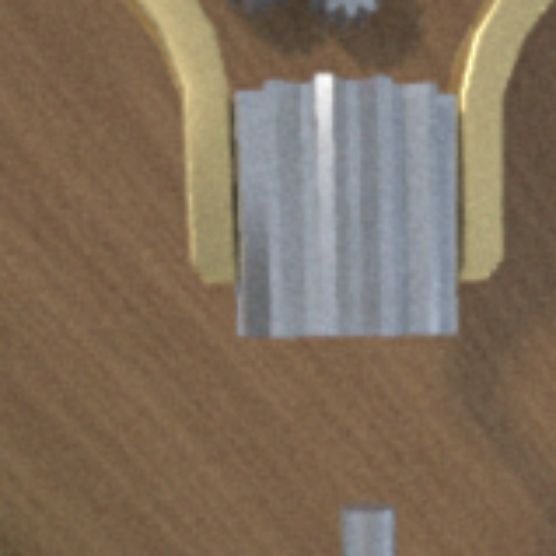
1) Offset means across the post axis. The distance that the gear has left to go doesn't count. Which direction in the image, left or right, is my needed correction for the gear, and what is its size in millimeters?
Right, 1.6 mm
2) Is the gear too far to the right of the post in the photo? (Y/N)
N
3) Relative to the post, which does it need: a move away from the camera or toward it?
toward
